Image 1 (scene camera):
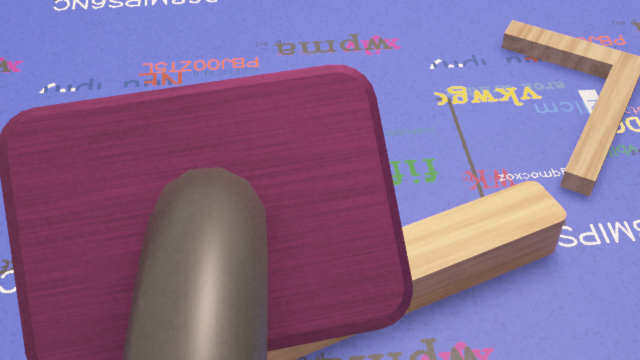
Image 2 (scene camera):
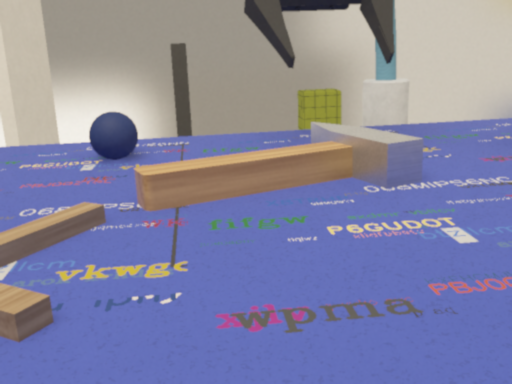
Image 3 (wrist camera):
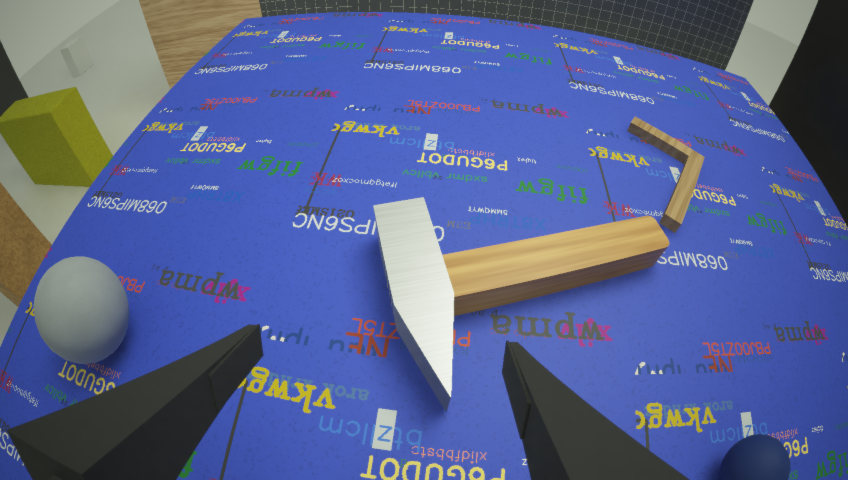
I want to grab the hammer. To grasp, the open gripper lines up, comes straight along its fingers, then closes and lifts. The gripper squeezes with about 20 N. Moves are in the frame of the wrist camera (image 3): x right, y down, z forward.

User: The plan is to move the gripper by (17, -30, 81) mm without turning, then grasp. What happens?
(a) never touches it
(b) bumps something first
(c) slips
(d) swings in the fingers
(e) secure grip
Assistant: c

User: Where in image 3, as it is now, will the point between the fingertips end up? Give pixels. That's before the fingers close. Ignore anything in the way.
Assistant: (427, 253)

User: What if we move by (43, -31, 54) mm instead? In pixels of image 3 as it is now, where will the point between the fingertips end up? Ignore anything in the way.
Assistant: (485, 253)

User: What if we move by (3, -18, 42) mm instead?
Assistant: (395, 284)

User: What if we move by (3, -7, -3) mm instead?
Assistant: (385, 334)

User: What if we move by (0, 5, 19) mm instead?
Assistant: (384, 349)

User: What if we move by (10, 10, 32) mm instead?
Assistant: (411, 354)

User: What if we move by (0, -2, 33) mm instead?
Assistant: (387, 324)

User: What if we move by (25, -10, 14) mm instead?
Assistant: (452, 313)
